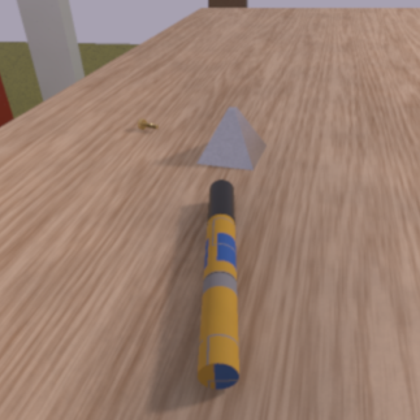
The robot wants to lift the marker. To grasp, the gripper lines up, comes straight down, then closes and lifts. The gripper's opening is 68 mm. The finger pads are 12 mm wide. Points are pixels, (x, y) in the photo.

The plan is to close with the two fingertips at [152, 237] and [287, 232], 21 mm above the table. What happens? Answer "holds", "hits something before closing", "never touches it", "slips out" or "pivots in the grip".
never touches it
